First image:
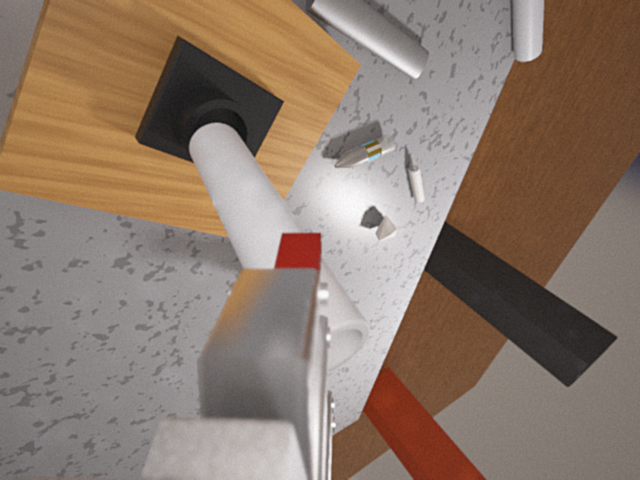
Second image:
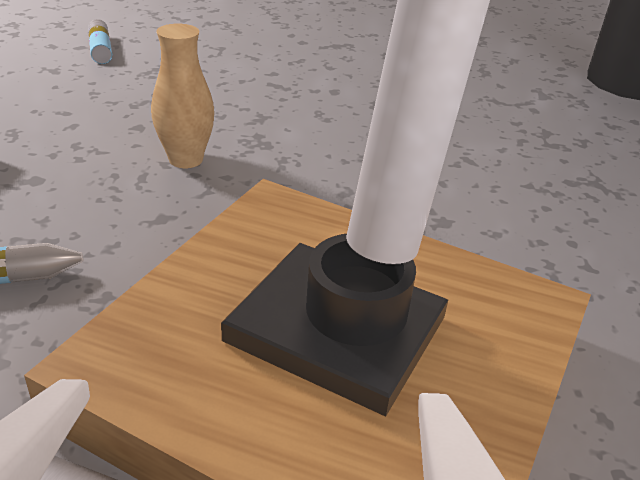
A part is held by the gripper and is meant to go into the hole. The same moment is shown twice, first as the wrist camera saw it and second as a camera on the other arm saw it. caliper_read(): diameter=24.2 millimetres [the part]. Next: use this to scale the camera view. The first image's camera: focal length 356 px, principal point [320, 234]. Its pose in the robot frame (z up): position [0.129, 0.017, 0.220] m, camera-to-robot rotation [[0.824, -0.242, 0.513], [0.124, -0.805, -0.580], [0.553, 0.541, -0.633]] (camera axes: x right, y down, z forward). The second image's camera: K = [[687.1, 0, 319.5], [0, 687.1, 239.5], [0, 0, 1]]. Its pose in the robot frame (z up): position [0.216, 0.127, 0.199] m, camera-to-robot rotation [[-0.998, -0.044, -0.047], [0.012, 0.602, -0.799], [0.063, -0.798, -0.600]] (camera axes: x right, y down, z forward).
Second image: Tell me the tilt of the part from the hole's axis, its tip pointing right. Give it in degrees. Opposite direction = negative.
-4.9
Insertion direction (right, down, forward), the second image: [-0.06, 0.80, 0.60]
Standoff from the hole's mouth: 8.5 mm
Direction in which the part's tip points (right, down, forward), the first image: [-0.46, -0.63, 0.63]
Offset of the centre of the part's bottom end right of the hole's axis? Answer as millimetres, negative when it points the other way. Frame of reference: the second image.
5.5
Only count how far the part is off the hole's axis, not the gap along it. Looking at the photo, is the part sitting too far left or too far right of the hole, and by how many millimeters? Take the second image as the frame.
Too far right, 5.5 mm
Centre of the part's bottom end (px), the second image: [382, 242]
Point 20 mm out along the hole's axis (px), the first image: [237, 152]
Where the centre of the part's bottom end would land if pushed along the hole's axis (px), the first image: [209, 140]
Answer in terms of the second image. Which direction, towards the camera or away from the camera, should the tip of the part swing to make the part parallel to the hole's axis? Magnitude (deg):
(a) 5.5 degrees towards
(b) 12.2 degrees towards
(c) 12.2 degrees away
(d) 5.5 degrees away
d
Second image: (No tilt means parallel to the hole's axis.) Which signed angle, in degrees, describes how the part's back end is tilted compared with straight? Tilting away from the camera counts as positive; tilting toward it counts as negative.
+5.5°
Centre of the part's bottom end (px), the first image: [216, 147]
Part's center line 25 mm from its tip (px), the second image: [399, 176]
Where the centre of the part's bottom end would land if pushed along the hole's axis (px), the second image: [379, 262]
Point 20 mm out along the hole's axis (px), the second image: [368, 216]
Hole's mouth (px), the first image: [220, 136]
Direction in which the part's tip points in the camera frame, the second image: [-0.16, 0.84, 0.53]
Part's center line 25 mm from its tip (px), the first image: [231, 175]
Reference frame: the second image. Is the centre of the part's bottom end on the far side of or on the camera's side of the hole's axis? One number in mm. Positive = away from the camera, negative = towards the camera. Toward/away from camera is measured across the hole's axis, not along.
2.3
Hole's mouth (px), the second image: [362, 264]
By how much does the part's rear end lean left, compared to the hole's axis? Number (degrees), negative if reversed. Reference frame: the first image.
6.4
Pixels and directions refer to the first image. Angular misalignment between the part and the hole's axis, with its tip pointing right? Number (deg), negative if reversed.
6.4
